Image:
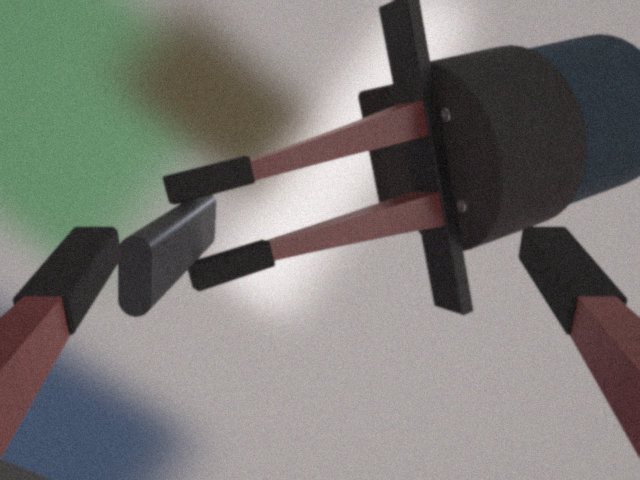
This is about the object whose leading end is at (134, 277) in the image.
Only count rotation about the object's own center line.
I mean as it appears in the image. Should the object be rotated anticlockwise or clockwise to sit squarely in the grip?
Anticlockwise
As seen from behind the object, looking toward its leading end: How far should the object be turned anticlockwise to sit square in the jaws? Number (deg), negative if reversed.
-17
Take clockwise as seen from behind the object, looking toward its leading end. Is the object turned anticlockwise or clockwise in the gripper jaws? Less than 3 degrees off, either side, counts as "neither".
Anticlockwise
